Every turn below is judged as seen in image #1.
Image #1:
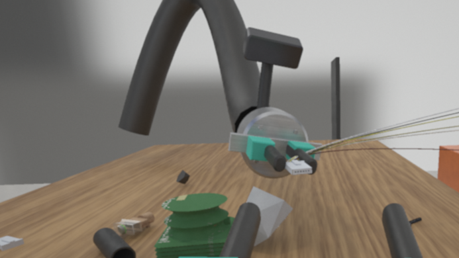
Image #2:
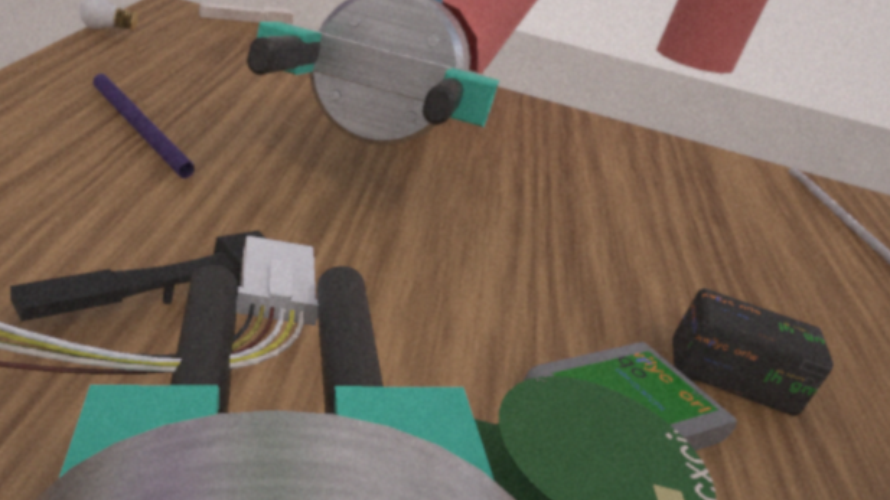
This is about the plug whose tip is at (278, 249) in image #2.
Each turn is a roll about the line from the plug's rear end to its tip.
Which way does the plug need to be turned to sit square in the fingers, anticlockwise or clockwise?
clockwise
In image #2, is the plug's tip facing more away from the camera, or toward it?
away
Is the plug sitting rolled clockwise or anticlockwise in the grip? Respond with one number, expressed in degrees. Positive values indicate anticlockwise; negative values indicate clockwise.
11
